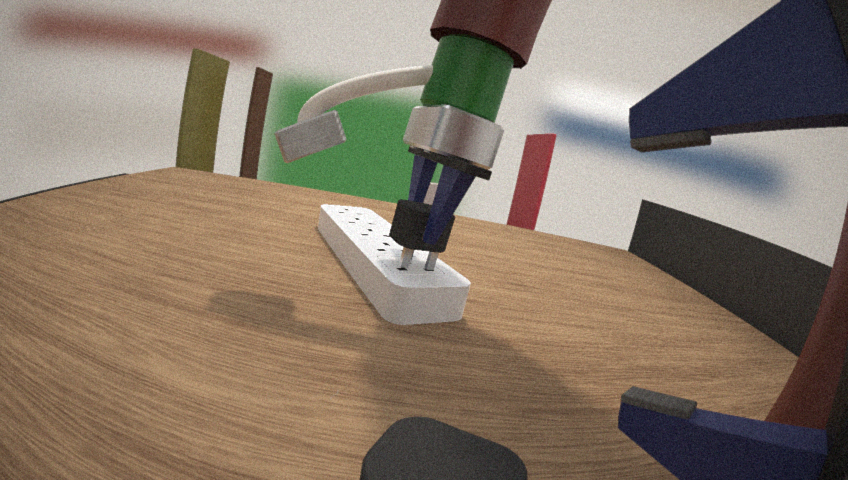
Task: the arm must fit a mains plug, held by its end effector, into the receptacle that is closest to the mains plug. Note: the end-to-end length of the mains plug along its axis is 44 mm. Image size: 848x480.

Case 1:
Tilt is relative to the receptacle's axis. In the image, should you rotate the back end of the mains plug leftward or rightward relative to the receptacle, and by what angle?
Leftward, 4.8°
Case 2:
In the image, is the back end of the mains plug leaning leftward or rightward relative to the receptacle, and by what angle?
Rightward, 4.8°
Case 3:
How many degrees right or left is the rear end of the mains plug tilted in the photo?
4.8° right.
